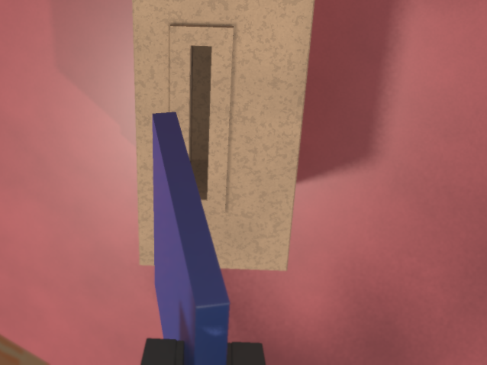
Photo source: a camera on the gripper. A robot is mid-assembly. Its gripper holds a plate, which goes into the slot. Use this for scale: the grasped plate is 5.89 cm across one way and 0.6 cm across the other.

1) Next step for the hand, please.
Swing the plate's back end 12 deg left, pivoting on its leading end. Move the plate 8.4 mm right and 2.3 mm to the far side. Then push it straight in.
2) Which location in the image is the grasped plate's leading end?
[164, 204]
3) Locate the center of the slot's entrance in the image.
[199, 127]
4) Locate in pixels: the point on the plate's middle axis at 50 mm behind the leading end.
[195, 353]
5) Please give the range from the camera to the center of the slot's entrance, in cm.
23.1 cm
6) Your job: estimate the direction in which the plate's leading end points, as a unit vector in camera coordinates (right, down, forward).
[-0.16, -0.49, 0.86]
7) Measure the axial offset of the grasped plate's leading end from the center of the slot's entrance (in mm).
46.5 mm
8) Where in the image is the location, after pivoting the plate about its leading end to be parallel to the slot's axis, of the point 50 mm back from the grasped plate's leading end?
[146, 349]
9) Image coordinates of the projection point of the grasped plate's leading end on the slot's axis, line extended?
[194, 213]
